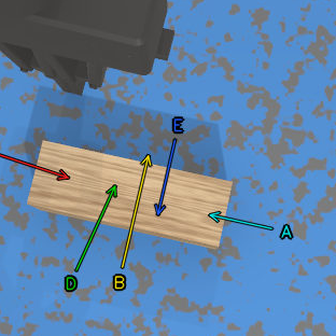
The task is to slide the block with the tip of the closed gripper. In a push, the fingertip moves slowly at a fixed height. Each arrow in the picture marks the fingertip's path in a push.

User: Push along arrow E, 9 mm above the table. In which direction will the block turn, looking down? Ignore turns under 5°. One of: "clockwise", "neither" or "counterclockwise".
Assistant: clockwise
